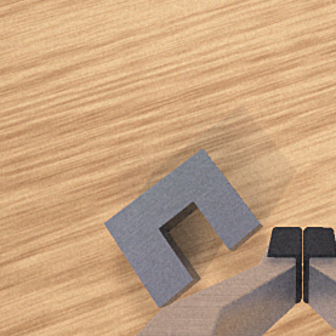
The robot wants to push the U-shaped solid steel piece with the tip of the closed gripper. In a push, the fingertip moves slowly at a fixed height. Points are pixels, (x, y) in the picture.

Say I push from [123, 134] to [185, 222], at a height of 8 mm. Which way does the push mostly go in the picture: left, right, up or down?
down

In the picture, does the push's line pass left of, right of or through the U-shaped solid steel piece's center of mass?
Through it

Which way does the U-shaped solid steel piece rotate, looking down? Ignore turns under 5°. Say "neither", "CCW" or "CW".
neither
